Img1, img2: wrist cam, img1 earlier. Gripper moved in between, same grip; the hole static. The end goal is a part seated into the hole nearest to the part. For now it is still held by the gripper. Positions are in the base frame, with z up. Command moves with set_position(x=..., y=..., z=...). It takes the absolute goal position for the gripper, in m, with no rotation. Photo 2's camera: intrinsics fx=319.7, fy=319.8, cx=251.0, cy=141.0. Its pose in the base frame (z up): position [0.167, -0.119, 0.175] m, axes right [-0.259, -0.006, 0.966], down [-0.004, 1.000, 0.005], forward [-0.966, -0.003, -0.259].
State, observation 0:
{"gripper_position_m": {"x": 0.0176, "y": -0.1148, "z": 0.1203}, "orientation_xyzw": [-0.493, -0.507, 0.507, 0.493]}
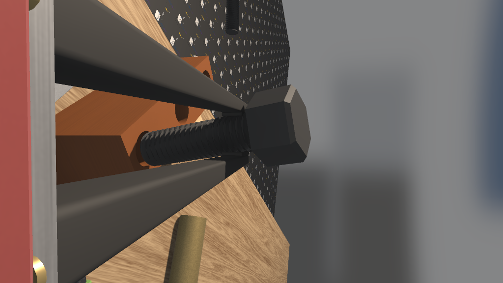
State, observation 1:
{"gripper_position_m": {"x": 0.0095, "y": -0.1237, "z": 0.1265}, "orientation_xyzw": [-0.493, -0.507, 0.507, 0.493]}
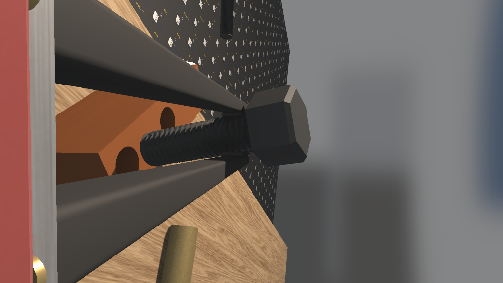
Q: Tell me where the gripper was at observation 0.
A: {"x": 0.0176, "y": -0.1148, "z": 0.1203}

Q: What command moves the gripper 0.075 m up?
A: set_position(x=0.0095, y=-0.1237, z=0.2015)
